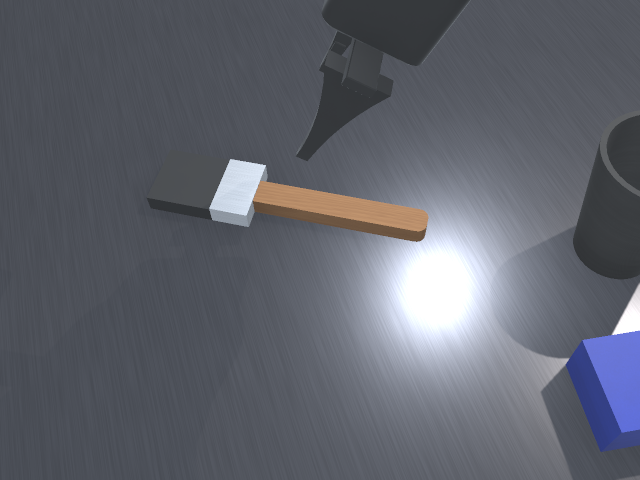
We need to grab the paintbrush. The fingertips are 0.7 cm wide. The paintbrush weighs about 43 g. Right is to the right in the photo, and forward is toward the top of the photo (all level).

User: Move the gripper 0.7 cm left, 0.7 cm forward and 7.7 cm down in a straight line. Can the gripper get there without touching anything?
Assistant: Yes
